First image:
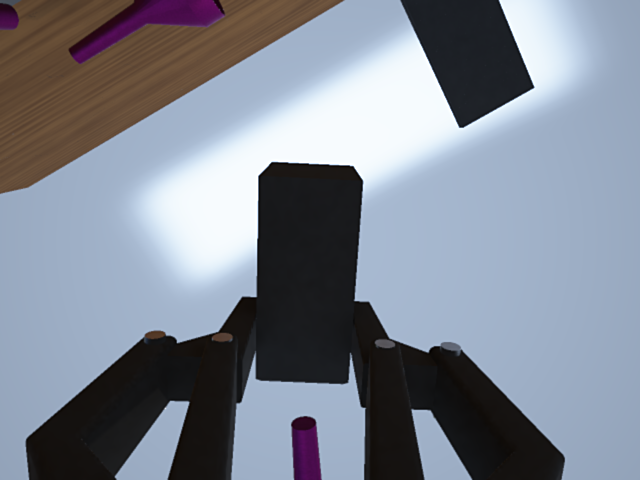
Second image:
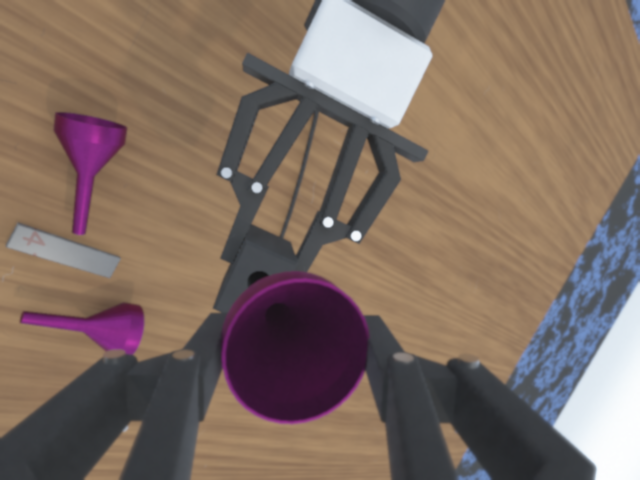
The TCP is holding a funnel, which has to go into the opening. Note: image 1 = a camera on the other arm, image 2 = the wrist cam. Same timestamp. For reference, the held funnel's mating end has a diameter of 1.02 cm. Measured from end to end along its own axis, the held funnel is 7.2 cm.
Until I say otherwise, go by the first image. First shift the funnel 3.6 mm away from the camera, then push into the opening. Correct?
Not yet. Swing the funnel's rear end 6 degrees left and 5 degrees away from the camera, pivoting on its tip. Then make that move, and slide it straight in.
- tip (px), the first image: [303, 423]
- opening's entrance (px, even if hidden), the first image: [306, 358]
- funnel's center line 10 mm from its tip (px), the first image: [305, 451]
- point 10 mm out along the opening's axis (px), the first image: [305, 385]
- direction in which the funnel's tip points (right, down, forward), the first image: [-0.06, -0.98, -0.18]
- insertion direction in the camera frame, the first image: [0.05, -0.96, -0.27]
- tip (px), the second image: [262, 288]
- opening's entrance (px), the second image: [259, 282]
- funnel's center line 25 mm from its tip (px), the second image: [272, 304]
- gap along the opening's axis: 21.4 mm
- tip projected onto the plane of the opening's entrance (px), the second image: [262, 275]
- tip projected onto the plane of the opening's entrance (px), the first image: [306, 364]
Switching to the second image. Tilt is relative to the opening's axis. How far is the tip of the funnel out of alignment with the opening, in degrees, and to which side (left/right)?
8 degrees, left
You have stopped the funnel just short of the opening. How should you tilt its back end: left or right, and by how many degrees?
Left, 8°
